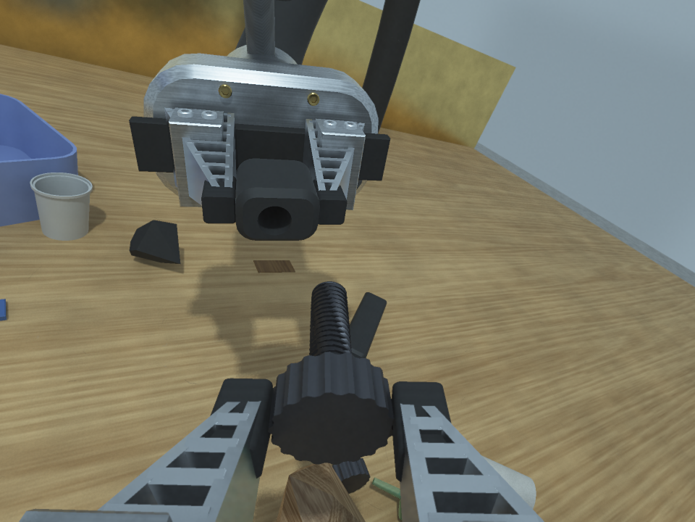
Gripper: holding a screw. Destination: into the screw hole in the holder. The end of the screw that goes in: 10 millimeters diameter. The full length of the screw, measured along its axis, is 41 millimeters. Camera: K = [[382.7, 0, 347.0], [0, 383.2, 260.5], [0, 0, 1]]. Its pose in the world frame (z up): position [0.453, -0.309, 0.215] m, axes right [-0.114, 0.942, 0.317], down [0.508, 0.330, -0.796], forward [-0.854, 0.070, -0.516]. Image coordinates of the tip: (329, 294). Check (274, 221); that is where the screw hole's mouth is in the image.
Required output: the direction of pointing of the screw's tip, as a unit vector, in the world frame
[-0.98, -0.18, 0.01]
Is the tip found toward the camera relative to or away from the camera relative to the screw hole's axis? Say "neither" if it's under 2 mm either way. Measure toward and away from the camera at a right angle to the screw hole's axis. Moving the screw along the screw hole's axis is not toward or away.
away
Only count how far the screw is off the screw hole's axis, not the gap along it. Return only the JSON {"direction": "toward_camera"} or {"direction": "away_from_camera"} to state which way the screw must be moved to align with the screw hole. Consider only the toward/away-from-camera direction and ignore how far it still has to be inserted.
{"direction": "toward_camera"}
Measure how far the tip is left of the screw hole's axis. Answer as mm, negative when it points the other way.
-11.5
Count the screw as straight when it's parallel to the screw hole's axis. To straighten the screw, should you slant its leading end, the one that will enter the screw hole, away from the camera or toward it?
toward
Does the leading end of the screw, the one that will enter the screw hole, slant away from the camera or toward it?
away
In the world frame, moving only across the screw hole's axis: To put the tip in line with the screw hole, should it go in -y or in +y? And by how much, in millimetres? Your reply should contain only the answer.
-y, 13.8 mm
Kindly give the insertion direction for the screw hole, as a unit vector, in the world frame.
[-0.94, -0.34, 0.02]
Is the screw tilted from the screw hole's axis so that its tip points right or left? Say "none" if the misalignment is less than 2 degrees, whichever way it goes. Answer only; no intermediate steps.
right
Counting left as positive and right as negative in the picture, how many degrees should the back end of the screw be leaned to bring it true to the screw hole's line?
-8°
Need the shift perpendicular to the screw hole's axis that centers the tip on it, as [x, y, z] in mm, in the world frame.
[5.1, -13.8, 5.1]
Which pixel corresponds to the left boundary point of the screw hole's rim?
(257, 223)
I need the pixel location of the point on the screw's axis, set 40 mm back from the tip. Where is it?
(332, 429)
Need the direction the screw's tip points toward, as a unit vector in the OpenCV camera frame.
[-0.06, -0.57, 0.82]
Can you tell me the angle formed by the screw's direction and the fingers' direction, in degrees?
6 degrees
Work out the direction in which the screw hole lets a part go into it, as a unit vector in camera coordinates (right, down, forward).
[-0.21, -0.60, 0.77]
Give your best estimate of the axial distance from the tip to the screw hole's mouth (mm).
25.7 mm
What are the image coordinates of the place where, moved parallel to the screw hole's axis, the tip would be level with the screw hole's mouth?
(315, 242)
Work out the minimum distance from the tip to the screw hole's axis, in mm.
15.6 mm
